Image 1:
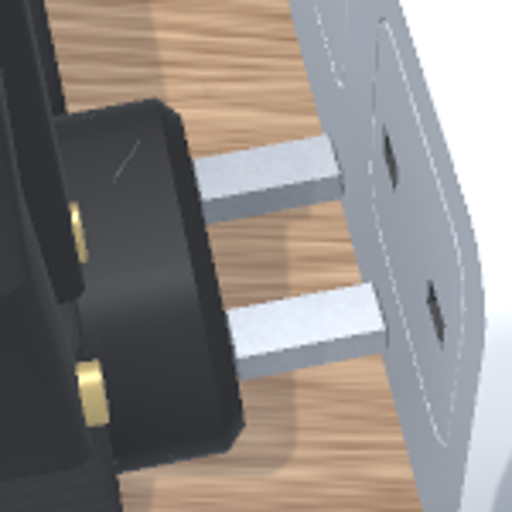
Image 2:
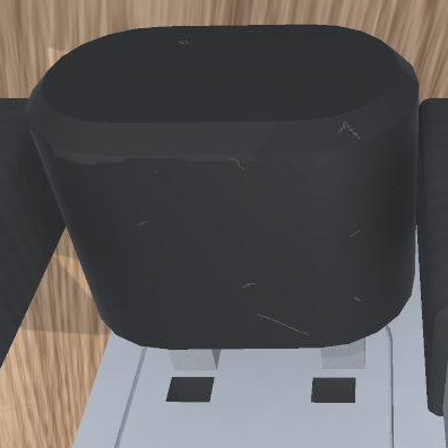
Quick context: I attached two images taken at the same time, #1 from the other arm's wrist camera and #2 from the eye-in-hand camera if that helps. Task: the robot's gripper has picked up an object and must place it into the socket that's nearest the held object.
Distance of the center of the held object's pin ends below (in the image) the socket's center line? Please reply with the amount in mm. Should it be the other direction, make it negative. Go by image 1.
0
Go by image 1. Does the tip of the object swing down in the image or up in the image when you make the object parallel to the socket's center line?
down
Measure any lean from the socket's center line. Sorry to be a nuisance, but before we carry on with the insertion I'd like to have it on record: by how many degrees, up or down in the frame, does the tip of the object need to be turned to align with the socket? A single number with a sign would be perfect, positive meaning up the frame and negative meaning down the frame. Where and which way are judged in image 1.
-3°
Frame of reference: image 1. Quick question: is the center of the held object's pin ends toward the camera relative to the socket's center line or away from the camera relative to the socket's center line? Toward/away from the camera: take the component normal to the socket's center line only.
away
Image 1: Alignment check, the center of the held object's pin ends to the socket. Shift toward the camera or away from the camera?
toward
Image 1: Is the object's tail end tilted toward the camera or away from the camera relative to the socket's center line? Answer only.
away
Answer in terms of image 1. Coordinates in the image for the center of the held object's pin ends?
(360, 238)
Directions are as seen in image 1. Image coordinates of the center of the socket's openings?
(412, 234)
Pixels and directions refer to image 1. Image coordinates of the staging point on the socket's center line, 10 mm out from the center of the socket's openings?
(320, 247)
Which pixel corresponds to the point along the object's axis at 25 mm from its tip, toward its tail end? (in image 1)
(132, 282)
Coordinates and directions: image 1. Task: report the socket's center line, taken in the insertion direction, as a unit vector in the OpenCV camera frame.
[0.98, -0.16, 0.10]
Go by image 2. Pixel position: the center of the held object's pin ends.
(271, 360)
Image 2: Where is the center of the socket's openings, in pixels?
(262, 389)
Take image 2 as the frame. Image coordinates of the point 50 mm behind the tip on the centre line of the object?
(222, 71)
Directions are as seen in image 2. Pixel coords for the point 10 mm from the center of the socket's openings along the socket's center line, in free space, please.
(254, 351)
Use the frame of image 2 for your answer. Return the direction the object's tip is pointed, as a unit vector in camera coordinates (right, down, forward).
[0.02, 0.78, 0.62]
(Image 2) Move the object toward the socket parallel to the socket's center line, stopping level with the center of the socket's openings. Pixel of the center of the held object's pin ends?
(274, 380)
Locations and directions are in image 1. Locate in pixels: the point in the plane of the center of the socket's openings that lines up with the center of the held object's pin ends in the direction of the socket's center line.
(407, 231)
